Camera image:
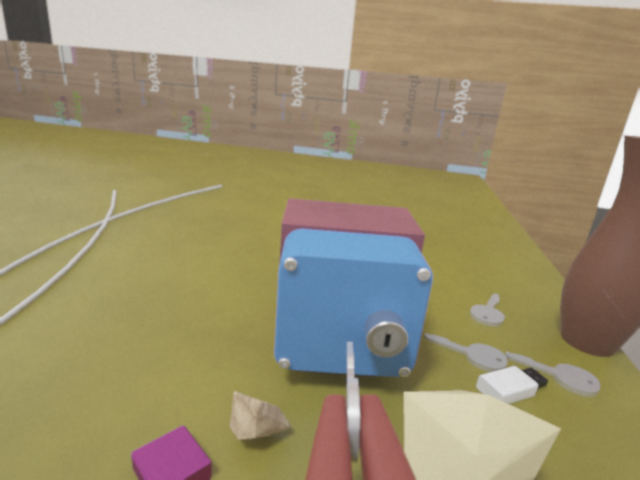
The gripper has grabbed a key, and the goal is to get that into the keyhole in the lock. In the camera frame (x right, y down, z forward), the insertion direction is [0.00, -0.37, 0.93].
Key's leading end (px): (349, 344)
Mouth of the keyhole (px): (387, 340)
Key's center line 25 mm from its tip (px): (351, 386)
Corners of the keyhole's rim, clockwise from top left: (385, 333), (391, 333), (389, 347), (383, 347)
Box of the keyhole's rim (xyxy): [383, 333, 391, 347]
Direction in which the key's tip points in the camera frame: [0.05, -0.36, 0.93]
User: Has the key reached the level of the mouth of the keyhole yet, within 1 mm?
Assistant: No
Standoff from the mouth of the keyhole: 19 mm
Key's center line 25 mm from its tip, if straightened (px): (354, 386)
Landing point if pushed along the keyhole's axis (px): (346, 319)
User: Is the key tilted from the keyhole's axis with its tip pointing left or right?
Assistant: Right
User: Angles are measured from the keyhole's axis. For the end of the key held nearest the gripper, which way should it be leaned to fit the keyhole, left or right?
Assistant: right
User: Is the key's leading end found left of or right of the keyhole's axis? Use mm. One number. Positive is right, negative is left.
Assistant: -16
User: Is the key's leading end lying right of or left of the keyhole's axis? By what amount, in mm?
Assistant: 16 mm left
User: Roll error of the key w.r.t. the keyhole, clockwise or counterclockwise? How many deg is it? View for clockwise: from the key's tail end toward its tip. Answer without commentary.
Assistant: 5° counterclockwise
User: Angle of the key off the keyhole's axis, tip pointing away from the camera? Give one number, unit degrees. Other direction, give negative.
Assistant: 1
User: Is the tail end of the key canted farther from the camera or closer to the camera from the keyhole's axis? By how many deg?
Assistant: 1° closer
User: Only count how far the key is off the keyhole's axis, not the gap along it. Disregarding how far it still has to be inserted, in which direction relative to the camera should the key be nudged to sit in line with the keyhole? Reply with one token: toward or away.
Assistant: away
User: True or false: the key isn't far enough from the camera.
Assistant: True
